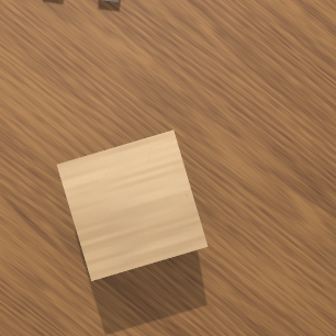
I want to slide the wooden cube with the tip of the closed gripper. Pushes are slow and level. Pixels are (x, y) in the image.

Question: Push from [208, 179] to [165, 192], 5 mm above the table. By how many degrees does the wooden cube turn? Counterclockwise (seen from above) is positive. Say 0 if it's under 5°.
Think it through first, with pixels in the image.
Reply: In the image, it goes mostly left.
The center of mass is at [133, 203].
The push's line passes through the center of mass.
Pushing left, through the center of mass, slides it with almost no turn.
Answer: 0
